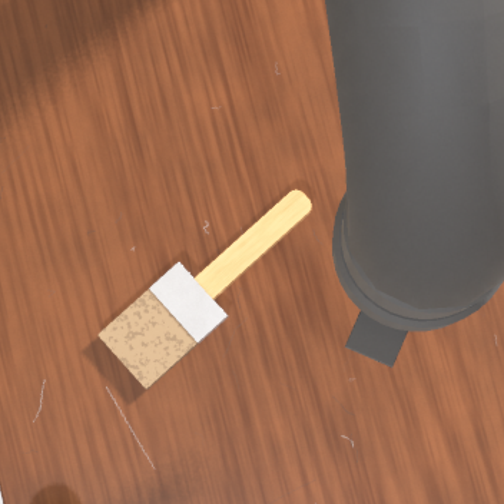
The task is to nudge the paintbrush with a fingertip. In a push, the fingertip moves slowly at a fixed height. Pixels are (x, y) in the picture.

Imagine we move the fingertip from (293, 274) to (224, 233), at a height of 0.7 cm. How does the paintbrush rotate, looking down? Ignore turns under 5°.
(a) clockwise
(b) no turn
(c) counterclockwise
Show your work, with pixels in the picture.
In the picture, it goes mostly left.
The center of mass is at (197, 294).
The push's line passes above the center of mass.
Pushing left, above the center of mass, turns it counterclockwise.
Answer: c
